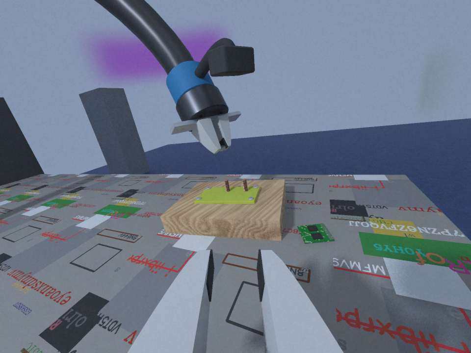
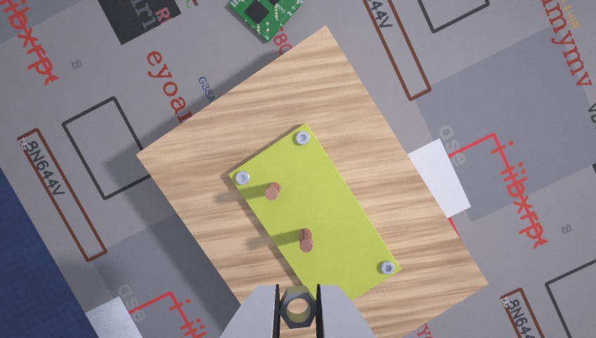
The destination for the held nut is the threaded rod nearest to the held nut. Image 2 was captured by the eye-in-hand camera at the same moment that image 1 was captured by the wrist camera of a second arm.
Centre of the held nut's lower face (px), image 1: (222,150)
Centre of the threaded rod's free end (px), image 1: (226,179)
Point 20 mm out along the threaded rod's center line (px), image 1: (223,167)
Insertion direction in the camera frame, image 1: [0.15, 0.93, 0.34]
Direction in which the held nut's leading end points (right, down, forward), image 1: [0.16, 0.88, 0.45]
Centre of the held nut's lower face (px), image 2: (297,302)
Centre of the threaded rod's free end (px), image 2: (306,246)
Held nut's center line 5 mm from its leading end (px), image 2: (298,310)
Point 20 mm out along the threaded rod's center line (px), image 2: (307,264)
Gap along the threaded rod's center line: 44.2 mm
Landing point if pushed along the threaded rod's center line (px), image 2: (297,249)
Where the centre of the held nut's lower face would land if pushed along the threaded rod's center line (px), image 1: (227,178)
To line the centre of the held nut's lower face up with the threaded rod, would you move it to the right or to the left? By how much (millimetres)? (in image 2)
Right, 4.0 mm
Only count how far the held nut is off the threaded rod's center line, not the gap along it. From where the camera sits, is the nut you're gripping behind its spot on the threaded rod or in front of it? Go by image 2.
Behind
